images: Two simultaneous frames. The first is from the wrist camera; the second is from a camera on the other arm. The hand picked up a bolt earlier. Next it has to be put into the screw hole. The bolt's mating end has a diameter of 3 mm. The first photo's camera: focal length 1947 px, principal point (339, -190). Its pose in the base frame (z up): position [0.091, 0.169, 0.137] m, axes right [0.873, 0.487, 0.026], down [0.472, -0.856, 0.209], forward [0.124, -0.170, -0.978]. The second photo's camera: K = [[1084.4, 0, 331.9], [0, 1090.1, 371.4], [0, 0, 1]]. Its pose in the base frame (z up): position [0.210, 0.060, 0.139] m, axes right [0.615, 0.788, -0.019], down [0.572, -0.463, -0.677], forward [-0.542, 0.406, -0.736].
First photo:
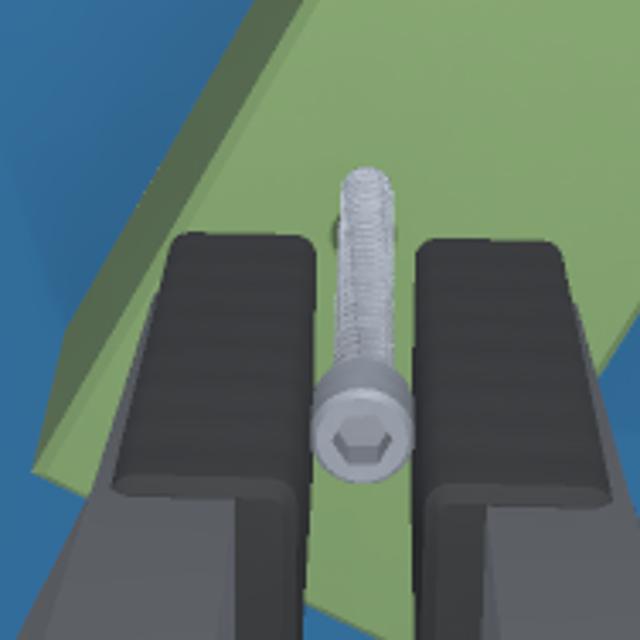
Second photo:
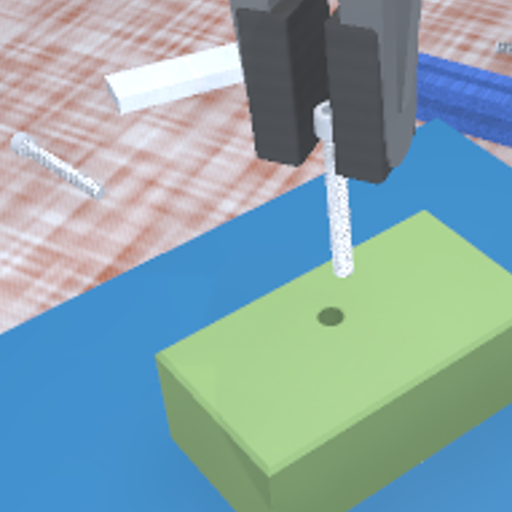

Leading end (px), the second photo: (343, 271)
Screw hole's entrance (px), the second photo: (330, 315)
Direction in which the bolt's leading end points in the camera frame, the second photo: [0.07, 0.68, 0.73]
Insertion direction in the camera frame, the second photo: [0.02, 0.68, 0.74]
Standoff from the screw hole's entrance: 4.5 mm
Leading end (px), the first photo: (367, 189)
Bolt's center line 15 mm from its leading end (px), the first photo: (364, 310)
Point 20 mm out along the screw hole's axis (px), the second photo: (327, 207)
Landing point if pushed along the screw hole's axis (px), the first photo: (364, 159)
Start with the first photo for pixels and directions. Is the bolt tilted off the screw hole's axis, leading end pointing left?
No
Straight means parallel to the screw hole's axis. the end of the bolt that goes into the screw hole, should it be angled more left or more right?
left
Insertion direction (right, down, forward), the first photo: [-0.03, -0.21, 0.98]
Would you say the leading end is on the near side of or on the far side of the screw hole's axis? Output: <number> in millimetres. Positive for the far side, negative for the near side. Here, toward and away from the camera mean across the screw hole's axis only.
-5.0
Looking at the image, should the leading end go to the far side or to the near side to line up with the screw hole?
Far side
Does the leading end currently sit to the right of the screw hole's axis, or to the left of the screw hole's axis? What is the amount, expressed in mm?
0.5 mm right
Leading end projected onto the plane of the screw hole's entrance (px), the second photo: (343, 294)
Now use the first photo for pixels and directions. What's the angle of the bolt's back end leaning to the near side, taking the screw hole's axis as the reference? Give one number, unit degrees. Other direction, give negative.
0
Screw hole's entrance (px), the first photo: (363, 236)
